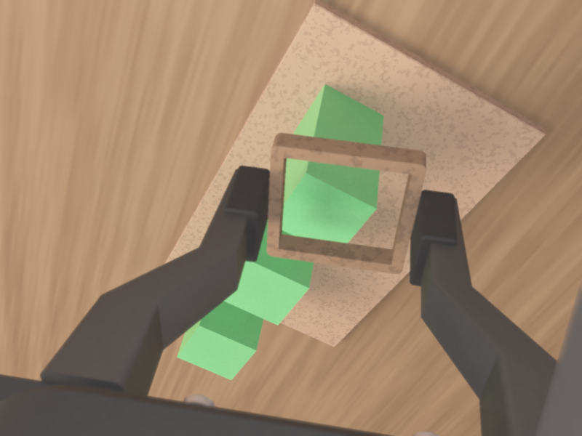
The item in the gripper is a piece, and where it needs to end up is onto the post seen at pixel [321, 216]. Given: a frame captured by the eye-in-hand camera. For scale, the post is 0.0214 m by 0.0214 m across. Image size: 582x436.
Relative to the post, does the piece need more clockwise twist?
Yes.
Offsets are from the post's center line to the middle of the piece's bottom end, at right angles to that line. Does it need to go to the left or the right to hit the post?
left
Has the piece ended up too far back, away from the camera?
No
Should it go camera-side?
No.
